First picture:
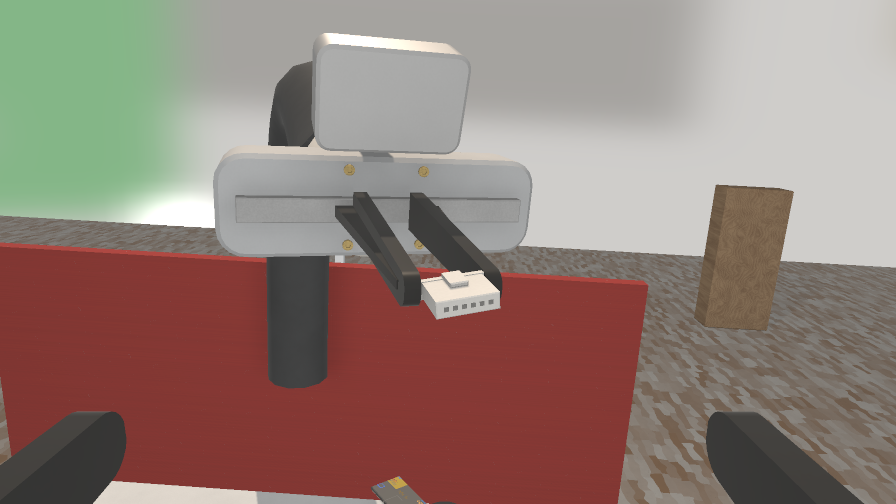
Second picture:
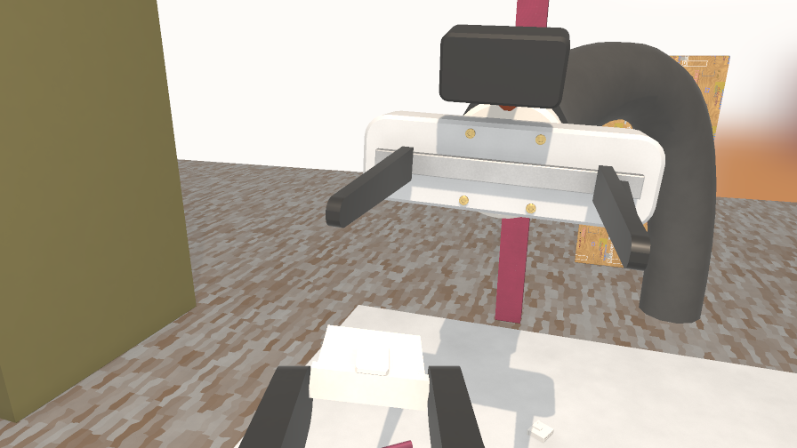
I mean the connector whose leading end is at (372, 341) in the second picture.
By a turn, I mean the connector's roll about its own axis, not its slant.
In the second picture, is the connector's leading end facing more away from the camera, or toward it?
Away
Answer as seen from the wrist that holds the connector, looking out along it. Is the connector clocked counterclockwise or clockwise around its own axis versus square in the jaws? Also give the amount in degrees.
7 deg clockwise
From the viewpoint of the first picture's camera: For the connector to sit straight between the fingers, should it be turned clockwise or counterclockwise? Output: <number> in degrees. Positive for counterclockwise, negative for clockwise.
-7
